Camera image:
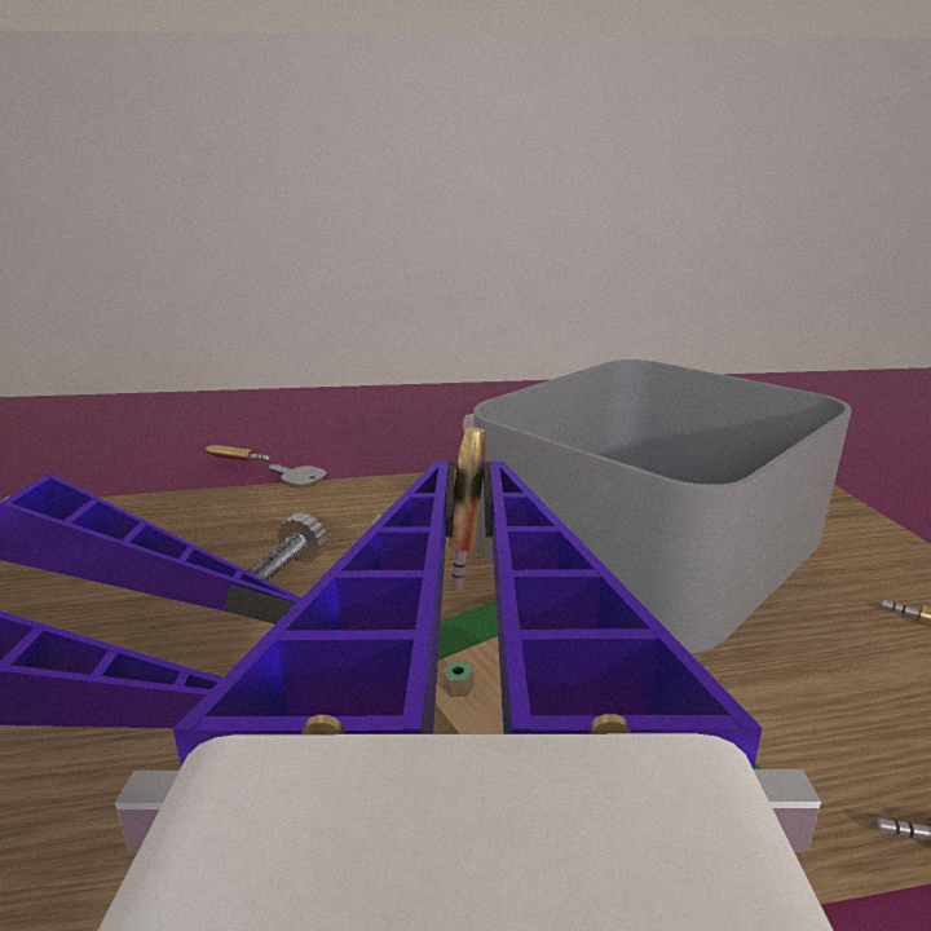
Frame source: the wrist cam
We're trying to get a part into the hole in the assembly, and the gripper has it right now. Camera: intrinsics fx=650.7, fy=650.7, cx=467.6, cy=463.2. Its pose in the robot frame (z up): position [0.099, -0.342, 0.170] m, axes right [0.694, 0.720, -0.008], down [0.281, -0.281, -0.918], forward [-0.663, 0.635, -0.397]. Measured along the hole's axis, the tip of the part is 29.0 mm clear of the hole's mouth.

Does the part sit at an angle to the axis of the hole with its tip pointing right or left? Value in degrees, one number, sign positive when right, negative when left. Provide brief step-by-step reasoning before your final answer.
Tip at (456, 588)
30 mm back along its center line: (467, 494)
If it were straight, that would be at (454, 498)
The difference has a component of 13.1 px right
At about 3.54 px/mm, that's 13.1 / 3.54 = 3.7 mm
Its top leans asin(3.7 / 30) = 7° that way, so its tip points left
Final answer: -7
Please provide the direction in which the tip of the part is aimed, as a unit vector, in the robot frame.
[0.01, -0.17, -0.98]
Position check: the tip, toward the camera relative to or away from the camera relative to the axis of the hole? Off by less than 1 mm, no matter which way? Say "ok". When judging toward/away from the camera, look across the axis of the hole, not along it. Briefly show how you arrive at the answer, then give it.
Tip at (456, 588), hole at (458, 670)
Gap along the axis ≈ 29.0 mm
Pushed straight in, it lands at (457, 666)
Its miss has a component of 4.6 px away from the camera
Scale that way ≈ 2.18 px/mm
Offset = 4.6 / 2.18 = 2.1 mm
Final answer: Away
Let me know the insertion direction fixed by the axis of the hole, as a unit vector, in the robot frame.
[0.00, 0.00, -1.00]
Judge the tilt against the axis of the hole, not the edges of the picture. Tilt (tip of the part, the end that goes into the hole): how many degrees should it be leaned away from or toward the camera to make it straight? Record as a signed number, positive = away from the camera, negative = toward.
7°
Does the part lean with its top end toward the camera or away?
away
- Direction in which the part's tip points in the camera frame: [-0.11, 0.95, 0.27]
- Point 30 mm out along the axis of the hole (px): (456, 590)
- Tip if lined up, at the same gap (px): (456, 593)
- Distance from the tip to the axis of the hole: 2.1 mm
